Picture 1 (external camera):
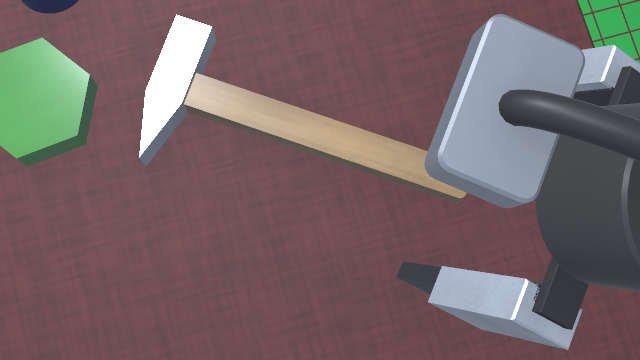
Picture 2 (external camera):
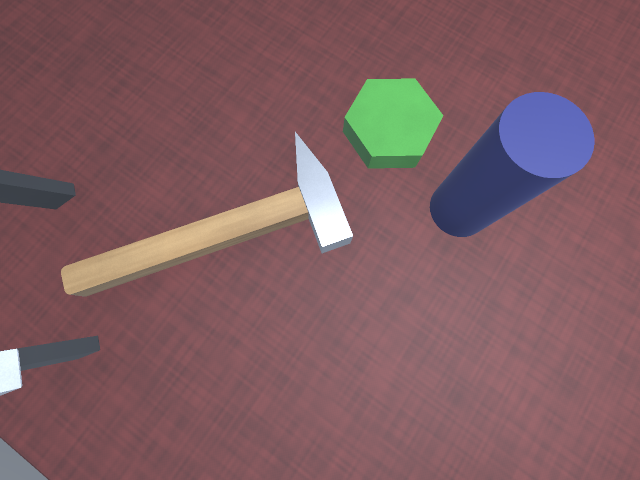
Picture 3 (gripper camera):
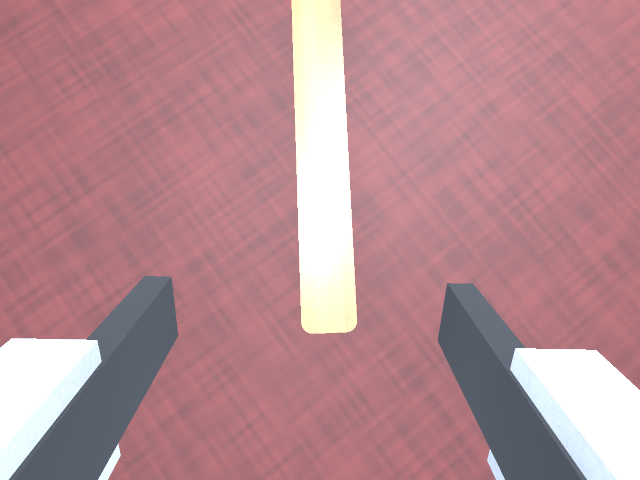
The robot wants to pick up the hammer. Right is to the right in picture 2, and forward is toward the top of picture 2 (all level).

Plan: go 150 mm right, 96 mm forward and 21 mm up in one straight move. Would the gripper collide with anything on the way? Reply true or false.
false
